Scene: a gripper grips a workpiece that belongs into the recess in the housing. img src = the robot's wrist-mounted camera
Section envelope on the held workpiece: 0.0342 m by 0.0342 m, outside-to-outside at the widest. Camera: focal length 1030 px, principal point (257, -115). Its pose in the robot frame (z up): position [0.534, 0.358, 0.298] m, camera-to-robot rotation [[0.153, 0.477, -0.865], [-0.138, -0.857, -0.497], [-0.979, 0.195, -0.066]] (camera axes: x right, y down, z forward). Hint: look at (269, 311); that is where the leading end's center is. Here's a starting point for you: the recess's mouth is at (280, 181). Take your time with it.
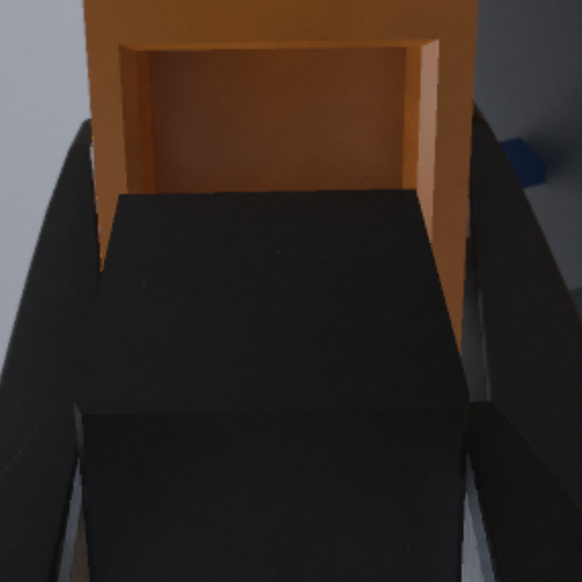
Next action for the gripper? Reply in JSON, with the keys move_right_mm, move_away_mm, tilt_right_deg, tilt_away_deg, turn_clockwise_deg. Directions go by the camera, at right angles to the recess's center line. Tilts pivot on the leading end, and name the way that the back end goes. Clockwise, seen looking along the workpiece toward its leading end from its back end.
{"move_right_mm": 1.9, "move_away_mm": -1.6, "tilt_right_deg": 0, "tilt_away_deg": 0, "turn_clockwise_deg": 0}
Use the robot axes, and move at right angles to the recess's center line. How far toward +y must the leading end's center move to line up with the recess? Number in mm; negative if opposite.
+1
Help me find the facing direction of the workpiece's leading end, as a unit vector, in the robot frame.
[-0.97, -0.23, -0.12]
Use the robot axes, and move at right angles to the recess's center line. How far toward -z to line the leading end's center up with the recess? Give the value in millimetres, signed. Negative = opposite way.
+2
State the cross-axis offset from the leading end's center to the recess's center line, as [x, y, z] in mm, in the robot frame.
[-0.1, 1.4, -2.1]
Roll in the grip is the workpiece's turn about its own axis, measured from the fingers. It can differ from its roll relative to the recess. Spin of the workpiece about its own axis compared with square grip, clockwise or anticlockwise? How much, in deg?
0.0°
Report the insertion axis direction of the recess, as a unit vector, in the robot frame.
[-0.97, -0.23, -0.12]
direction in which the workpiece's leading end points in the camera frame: [0.00, -0.29, 0.96]
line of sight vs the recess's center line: 32.8°
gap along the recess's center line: 25 mm
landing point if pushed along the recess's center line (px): (267, 192)
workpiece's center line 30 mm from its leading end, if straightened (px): (274, 533)
